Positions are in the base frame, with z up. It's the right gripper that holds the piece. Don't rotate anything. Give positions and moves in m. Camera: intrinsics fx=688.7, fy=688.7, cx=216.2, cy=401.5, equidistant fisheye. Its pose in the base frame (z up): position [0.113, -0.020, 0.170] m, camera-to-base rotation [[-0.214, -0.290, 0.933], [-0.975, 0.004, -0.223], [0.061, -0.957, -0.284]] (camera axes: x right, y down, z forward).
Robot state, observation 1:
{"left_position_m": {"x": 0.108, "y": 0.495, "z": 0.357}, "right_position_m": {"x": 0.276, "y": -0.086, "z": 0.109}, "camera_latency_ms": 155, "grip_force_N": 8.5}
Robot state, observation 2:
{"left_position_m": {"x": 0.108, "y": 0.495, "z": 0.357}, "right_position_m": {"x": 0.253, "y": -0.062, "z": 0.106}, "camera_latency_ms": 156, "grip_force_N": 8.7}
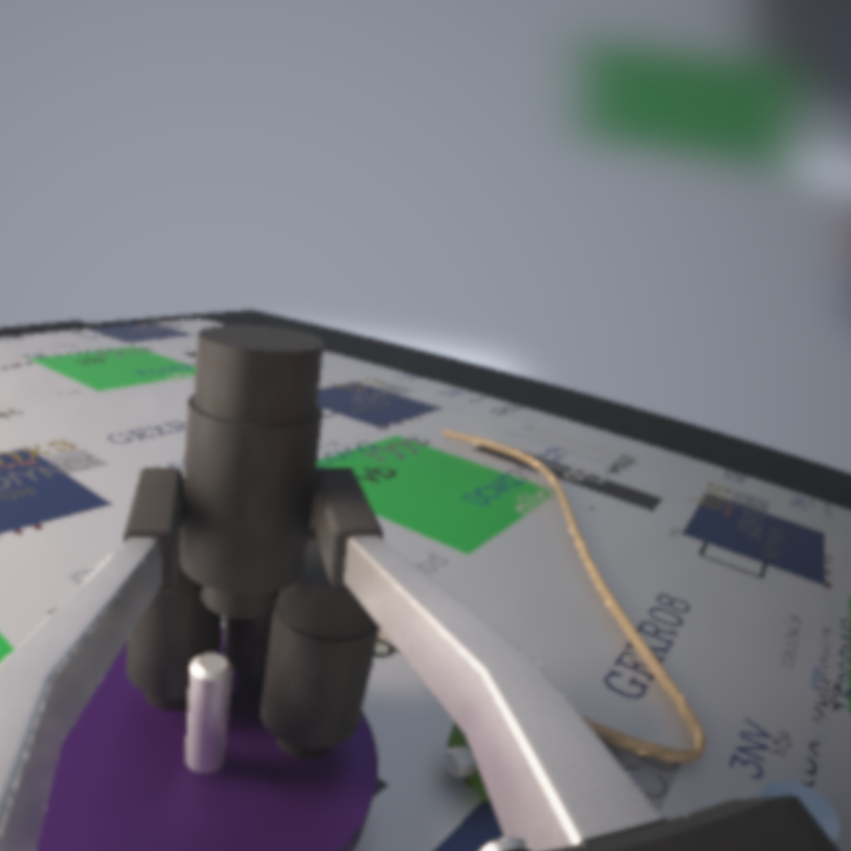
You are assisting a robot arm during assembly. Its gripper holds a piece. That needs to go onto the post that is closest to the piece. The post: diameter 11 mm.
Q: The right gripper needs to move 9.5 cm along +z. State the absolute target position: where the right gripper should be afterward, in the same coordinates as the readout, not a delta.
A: {"x": 0.253, "y": -0.062, "z": 0.201}
